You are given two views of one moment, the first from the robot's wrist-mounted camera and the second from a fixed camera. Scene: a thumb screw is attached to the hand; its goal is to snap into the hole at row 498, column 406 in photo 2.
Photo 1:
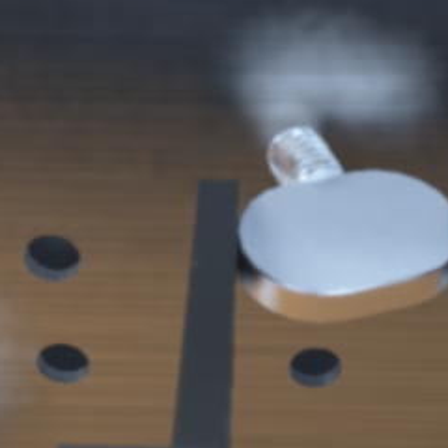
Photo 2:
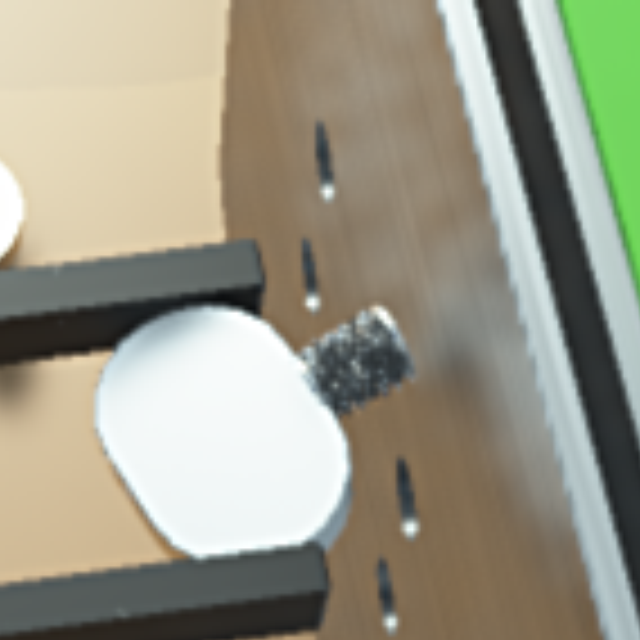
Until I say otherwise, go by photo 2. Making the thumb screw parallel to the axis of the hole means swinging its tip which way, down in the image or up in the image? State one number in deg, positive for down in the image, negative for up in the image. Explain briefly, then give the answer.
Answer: Tip at (395, 342)
30 mm back along its center line: (169, 478)
If it were straight, that would be at (137, 385)
The difference has a component of 97.1 px down in the image
At about 8.98 px/mm, that's 97.1 / 8.98 = 10.8 mm
Its back end leans asin(10.8 / 30) = 21° that way, so its tip points up in the image
Final answer: 21
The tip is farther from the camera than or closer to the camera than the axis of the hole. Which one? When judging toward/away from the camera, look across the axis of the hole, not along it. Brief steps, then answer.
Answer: Photo 2: tip at (395, 342), hole at (406, 498)
Photo 1: tip at (294, 149), hole at (323, 263)
Let g be the gap along the axis, d the offset away from photo 2's camera, and s the offset downward in photo 2
s ≈ -18.0 mm
In photo 2 it looks -1.2 mm out along the axis: 0.98 g + 0.19 d = -1.2
In photo 1 it looks -2.6 mm across the axis (right is positive): -0.63 d + 0.78 s = -2.6
Solving: g = 2.3 mm, d = -18.2 mm
Final answer: closer
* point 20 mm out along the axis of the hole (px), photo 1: (331, 334)
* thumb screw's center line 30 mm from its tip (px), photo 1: (368, 274)
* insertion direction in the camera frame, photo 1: [0.00, -0.56, 0.83]
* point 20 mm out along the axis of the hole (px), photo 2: (245, 525)
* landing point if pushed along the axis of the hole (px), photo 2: (416, 339)
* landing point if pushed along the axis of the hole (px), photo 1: (294, 142)
